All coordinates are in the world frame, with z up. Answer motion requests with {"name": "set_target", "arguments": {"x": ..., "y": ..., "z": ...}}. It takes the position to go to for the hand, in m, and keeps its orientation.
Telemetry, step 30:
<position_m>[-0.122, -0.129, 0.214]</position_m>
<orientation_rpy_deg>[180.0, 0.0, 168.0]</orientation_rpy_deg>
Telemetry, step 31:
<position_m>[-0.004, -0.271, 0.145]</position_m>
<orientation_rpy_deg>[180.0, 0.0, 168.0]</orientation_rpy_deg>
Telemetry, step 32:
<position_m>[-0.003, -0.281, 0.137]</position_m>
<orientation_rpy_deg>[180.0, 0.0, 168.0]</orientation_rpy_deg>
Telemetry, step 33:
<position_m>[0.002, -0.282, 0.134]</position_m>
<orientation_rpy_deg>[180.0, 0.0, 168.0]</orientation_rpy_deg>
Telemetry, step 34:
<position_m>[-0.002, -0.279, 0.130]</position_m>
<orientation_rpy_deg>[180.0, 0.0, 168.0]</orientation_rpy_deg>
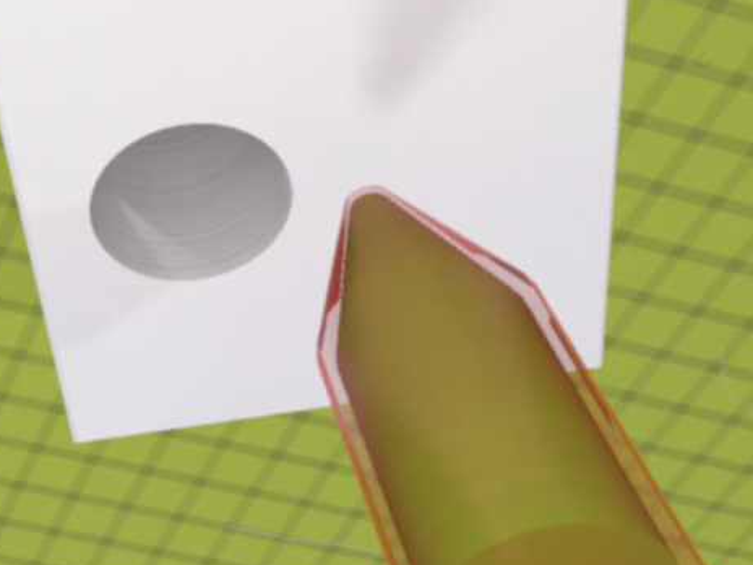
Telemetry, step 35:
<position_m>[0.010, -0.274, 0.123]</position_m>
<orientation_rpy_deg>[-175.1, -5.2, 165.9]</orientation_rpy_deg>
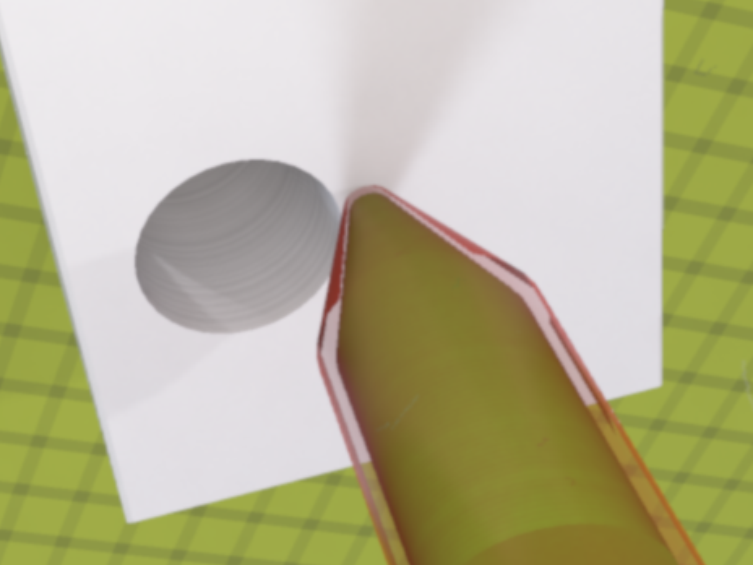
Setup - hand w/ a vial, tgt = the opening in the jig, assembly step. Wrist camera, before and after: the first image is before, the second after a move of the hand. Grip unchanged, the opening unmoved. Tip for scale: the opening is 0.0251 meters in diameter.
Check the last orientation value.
[-175.1, -5.2, 165.9]
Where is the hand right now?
[0.010, -0.274, 0.123]
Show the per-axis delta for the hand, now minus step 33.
[0.008, 0.008, -0.011]
